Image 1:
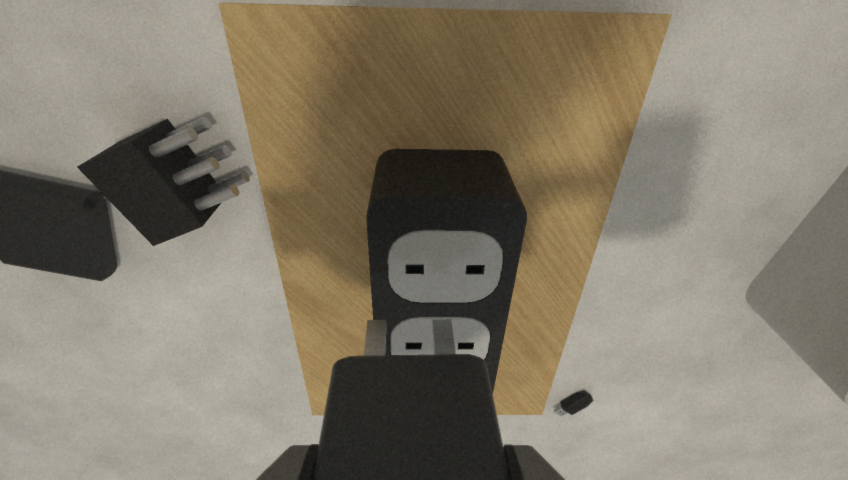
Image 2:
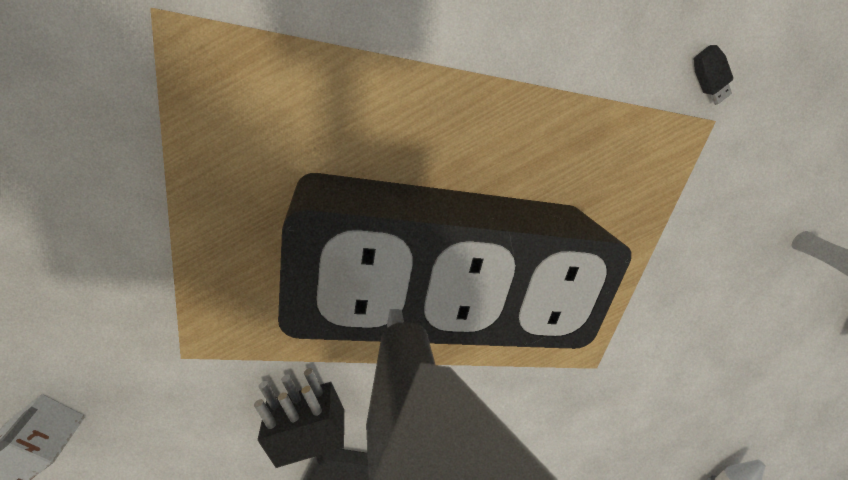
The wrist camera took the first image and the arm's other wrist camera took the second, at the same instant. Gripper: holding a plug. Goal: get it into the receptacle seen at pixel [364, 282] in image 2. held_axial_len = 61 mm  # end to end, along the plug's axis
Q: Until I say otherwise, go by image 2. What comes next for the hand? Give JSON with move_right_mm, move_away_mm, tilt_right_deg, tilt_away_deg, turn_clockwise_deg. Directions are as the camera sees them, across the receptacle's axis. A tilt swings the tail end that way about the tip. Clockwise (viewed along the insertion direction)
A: {"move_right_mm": -6.6, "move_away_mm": -14.5, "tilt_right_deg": 0, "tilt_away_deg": 1, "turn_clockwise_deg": 0}
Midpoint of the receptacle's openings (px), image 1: (445, 269)
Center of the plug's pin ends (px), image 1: (409, 322)
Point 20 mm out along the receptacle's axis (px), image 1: (448, 308)
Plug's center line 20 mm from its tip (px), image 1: (410, 371)
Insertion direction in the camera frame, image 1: [-0.02, -0.56, 0.83]
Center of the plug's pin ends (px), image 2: (389, 341)
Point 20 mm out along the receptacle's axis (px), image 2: (366, 315)
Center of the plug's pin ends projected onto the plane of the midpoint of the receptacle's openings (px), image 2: (385, 312)
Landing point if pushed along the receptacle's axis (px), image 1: (409, 289)

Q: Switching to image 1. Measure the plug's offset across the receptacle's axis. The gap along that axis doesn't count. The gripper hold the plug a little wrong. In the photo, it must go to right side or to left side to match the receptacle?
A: Right side

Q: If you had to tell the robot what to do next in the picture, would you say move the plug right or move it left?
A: I'd say move it right.

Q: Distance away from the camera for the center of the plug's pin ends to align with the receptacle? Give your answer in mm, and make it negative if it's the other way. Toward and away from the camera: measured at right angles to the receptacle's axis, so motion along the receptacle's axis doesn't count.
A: -8.8

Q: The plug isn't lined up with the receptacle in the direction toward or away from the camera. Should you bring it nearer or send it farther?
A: Nearer

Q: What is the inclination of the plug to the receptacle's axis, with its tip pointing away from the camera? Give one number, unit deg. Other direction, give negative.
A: 0

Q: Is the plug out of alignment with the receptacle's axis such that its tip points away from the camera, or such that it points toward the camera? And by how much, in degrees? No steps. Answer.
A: 0°
